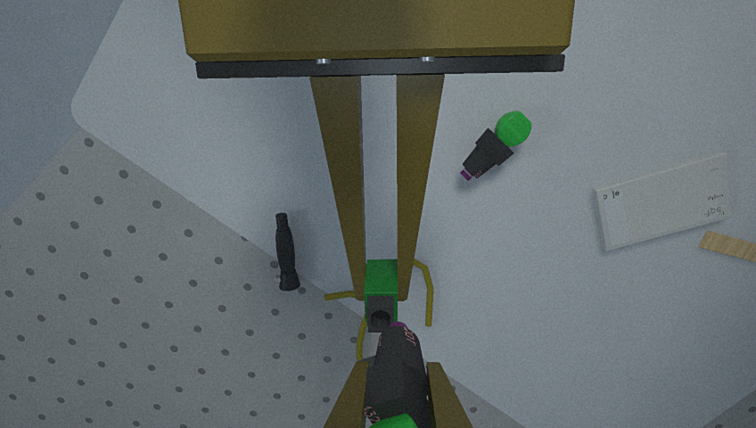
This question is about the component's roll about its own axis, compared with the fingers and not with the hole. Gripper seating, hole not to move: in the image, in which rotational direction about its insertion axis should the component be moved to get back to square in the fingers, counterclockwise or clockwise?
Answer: Clockwise
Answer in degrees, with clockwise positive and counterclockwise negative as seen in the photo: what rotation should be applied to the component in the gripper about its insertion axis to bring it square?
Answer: +23°
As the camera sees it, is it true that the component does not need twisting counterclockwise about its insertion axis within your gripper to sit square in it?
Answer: Yes
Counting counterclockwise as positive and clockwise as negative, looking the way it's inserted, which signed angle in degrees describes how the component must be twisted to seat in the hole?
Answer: -23°
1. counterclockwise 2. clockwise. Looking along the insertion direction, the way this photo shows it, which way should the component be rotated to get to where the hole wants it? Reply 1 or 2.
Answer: 2
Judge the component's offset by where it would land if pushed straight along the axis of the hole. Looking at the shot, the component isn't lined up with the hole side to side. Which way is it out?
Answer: Right
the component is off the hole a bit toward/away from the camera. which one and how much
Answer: toward, 6.0 mm
